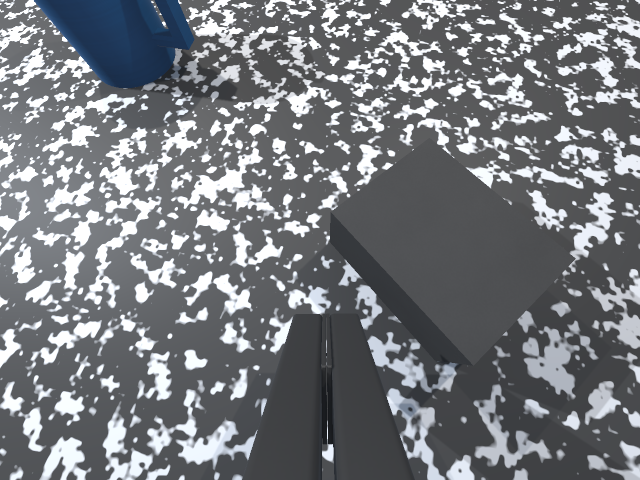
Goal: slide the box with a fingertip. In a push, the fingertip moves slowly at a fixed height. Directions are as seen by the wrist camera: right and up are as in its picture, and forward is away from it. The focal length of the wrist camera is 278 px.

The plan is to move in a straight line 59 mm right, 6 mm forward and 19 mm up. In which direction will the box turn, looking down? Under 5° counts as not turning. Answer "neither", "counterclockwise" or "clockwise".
counterclockwise
